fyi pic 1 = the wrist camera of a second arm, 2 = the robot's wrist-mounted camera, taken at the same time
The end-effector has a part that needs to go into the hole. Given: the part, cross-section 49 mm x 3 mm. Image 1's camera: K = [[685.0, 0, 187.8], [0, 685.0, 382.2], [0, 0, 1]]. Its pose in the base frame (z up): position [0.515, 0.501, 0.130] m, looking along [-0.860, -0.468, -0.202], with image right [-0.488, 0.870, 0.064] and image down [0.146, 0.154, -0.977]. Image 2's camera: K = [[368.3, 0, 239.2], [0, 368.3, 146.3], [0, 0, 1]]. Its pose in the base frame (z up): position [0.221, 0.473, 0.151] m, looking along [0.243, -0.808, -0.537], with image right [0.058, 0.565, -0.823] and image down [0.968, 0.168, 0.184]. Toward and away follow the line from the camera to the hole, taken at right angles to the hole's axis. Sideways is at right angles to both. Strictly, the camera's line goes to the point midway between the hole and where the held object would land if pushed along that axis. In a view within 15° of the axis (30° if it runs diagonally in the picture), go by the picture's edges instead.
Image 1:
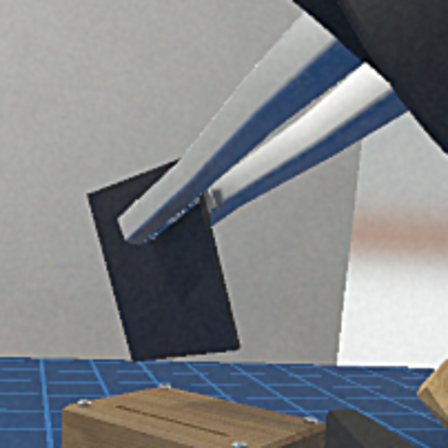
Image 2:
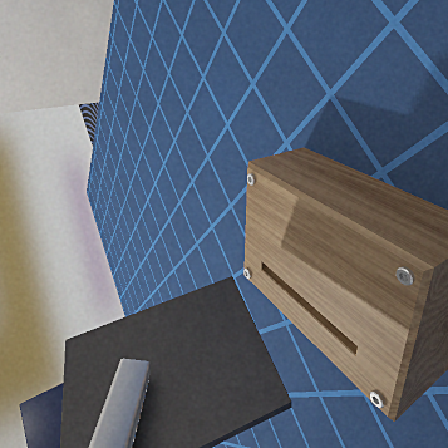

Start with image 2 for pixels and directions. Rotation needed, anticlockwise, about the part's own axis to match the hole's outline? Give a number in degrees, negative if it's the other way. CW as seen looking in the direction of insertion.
+3
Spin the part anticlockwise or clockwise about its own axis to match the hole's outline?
Anticlockwise
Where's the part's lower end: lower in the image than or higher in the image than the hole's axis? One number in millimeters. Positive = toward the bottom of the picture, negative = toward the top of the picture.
+0.9
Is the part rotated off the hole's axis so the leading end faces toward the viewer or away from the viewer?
Toward
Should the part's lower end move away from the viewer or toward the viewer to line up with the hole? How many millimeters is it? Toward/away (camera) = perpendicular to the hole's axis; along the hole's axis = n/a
2.9 mm away
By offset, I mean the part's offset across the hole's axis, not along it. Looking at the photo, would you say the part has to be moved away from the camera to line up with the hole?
Yes
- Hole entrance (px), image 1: [170, 419]
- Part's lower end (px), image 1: [183, 356]
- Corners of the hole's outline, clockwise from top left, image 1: [115, 406], [122, 405], [232, 434], [225, 436]
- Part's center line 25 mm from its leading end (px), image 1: [164, 285]
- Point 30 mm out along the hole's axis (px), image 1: [175, 335]
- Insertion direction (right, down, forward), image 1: [-0.06, 0.98, 0.20]
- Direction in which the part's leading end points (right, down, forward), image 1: [0.25, 0.95, 0.19]
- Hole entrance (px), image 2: [302, 302]
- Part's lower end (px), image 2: [257, 330]
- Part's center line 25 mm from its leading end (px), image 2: [185, 362]
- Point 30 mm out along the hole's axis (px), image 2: [235, 339]
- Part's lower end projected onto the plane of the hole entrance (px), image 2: [307, 302]
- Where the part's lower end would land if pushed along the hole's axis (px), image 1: [179, 420]
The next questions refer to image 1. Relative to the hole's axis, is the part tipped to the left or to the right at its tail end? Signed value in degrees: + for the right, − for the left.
-18
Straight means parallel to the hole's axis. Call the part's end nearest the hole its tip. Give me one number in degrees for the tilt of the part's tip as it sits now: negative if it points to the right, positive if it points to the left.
-18°
